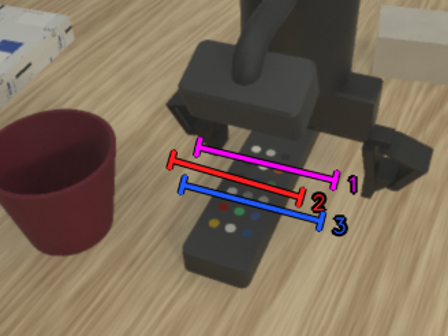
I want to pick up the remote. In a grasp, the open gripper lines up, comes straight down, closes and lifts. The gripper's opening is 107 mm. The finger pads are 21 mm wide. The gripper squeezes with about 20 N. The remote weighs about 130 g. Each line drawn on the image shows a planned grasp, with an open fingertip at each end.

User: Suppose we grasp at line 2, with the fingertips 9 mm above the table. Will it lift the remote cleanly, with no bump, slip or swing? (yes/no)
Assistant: yes
